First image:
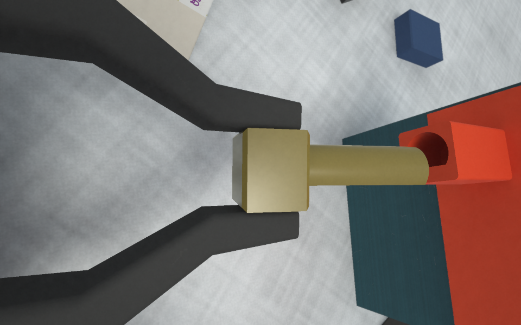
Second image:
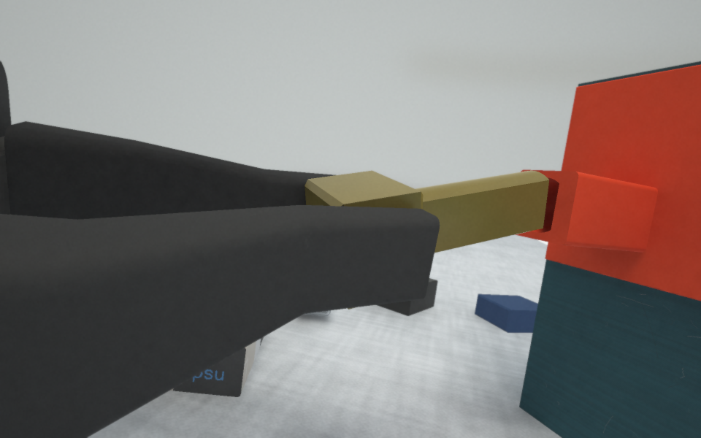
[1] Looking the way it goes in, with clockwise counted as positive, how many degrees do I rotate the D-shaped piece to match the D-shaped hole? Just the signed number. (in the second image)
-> -9
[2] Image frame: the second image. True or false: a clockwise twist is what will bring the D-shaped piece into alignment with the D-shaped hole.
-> False
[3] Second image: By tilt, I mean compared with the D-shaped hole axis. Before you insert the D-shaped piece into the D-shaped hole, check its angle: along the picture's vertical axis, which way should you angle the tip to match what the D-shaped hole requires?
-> Down
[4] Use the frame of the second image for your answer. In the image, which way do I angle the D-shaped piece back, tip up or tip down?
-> Tip down
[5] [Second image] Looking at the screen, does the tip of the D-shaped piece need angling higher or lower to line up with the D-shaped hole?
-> Lower
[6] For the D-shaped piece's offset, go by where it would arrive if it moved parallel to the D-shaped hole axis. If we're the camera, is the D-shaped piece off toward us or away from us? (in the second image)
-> toward us
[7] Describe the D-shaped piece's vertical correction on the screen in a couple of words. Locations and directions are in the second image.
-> Move it down
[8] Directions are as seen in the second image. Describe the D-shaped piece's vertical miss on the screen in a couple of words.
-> Too far up
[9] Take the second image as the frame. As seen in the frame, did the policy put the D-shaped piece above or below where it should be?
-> Above
